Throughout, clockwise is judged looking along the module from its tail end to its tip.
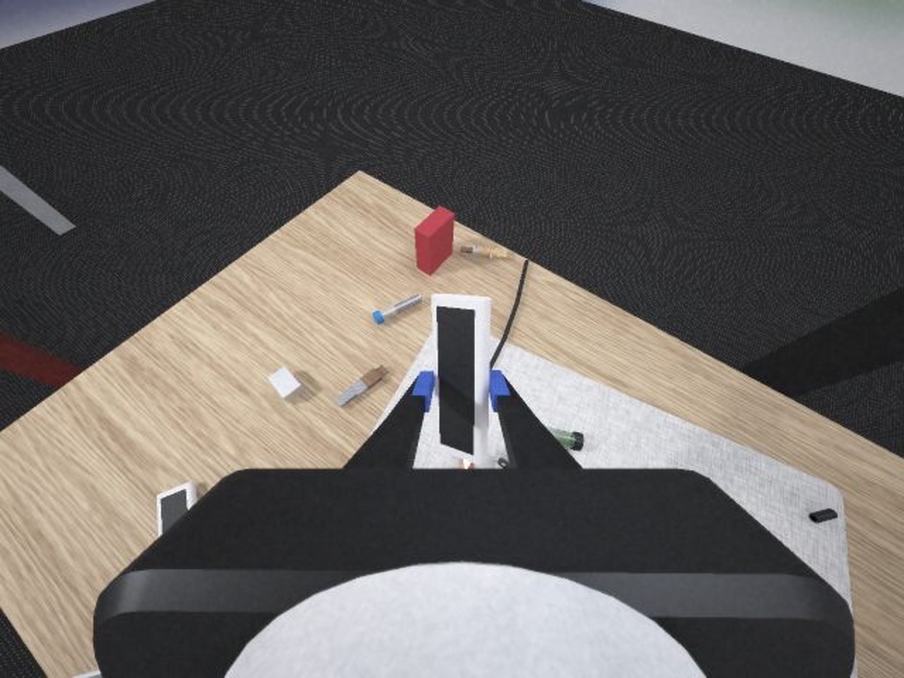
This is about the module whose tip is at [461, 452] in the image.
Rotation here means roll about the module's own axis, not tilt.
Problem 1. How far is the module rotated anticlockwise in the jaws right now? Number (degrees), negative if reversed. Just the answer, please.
-31
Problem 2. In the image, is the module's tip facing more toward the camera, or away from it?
Away
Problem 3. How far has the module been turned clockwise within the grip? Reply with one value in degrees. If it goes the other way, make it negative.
31
